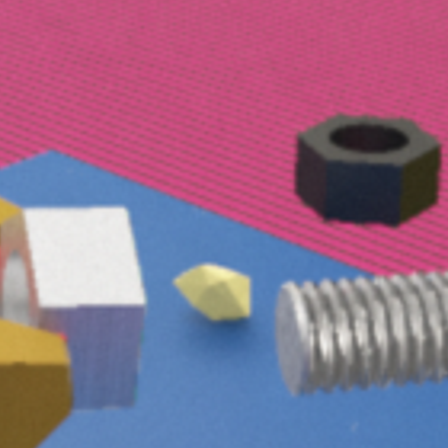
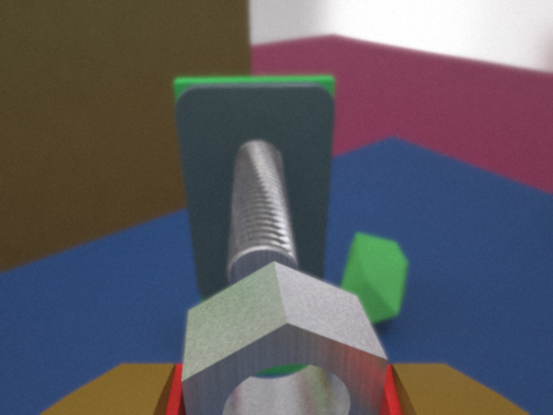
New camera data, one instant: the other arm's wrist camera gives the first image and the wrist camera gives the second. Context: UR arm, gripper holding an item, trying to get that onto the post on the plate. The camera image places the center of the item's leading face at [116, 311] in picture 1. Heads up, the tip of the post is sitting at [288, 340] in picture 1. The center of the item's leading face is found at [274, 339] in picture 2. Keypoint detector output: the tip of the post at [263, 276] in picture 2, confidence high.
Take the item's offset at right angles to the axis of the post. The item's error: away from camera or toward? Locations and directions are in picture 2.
Toward the camera.

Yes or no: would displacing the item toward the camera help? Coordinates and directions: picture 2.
No

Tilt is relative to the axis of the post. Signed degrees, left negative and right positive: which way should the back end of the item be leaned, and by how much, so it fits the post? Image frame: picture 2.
-4°

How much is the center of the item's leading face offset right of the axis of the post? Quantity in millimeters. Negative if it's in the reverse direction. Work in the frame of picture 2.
1.5

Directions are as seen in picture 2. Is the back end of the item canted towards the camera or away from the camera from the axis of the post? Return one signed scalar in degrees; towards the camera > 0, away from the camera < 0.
6
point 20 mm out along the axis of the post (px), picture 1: [144, 352]
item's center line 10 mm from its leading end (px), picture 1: [42, 313]
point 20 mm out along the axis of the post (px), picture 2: [266, 350]
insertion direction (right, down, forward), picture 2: [-0.06, -0.51, 0.86]
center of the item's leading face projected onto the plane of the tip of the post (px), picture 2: [268, 249]
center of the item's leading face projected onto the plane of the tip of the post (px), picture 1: [292, 297]

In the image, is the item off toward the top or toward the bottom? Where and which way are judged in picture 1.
Top

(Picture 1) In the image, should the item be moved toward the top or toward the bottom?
Bottom

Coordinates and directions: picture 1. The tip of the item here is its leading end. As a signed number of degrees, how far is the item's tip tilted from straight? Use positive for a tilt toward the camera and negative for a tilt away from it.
-6°
